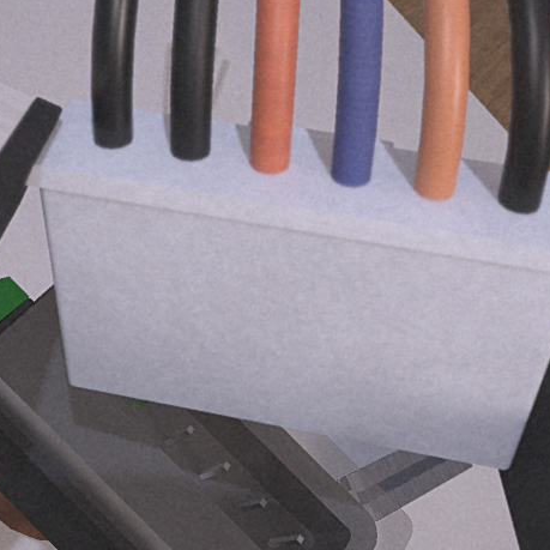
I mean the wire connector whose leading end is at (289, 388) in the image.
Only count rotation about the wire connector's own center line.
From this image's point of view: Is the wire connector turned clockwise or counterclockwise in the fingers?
Clockwise
